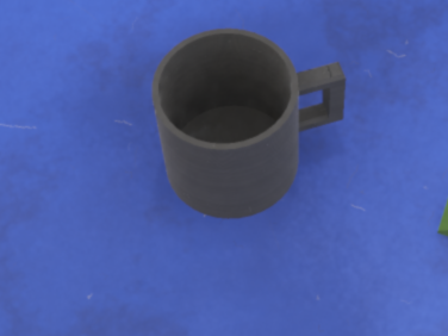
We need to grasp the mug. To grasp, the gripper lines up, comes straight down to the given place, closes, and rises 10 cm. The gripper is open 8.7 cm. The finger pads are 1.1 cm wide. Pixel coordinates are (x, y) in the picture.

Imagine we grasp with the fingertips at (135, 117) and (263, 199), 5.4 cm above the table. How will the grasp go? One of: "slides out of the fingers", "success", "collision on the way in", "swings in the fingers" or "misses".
slides out of the fingers
